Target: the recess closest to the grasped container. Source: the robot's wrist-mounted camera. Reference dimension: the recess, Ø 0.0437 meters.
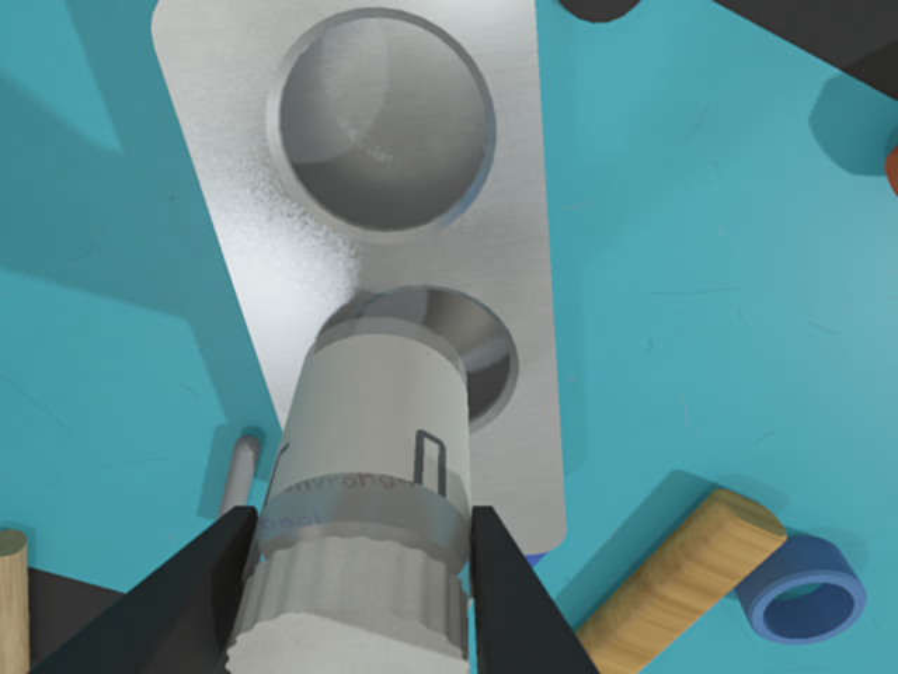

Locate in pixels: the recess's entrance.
(424, 370)
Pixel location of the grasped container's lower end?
(384, 377)
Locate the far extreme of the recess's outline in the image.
(414, 437)
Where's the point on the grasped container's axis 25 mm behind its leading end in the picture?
(375, 452)
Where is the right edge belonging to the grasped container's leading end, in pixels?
(457, 385)
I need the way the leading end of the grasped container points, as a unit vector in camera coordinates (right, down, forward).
[0.00, -0.60, 0.80]
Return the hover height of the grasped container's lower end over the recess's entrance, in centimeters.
0.2
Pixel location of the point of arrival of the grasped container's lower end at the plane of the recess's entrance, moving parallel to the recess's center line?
(385, 372)
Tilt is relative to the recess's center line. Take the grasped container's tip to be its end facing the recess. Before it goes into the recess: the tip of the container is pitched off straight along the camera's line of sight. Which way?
Toward the lens
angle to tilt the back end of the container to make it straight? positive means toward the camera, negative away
+7°
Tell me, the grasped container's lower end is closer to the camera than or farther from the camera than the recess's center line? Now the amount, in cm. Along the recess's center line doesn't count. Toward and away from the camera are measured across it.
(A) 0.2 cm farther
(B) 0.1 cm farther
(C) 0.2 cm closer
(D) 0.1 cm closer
A
